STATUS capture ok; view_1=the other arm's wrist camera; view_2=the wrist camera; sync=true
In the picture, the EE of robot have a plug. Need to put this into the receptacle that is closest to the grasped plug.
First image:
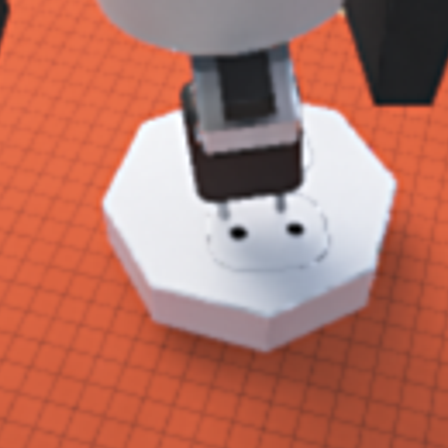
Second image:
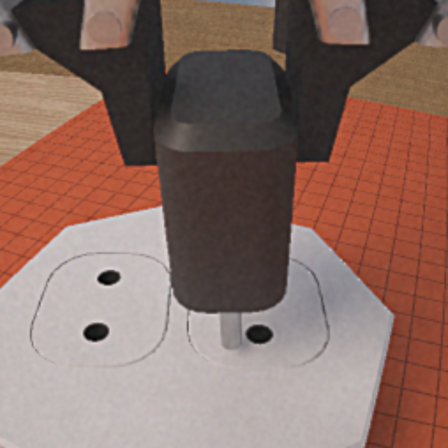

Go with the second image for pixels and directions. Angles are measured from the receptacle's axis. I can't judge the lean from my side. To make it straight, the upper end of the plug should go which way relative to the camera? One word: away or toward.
away
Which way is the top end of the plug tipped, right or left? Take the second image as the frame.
It's tipped left.
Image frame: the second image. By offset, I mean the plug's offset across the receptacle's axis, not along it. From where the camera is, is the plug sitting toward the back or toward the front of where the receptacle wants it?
front
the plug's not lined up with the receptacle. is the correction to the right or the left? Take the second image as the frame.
to the right
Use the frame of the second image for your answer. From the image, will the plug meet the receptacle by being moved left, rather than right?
No
